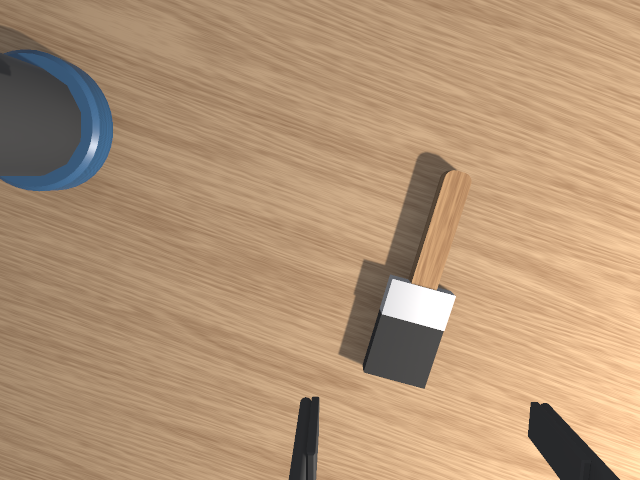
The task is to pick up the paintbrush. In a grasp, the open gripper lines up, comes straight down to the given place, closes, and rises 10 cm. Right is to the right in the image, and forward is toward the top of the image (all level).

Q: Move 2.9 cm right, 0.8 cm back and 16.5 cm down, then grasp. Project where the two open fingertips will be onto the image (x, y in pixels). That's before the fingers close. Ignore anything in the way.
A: (368, 294) and (462, 296)

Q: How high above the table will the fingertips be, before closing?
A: 0.4 cm

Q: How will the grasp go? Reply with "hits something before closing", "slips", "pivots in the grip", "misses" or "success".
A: success

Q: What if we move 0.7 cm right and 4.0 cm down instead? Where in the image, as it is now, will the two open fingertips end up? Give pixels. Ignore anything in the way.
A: (338, 359) and (499, 362)

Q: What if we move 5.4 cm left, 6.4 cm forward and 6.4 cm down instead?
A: (205, 201) and (351, 203)

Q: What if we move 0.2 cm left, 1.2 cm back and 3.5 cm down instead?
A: (318, 393) and (482, 397)
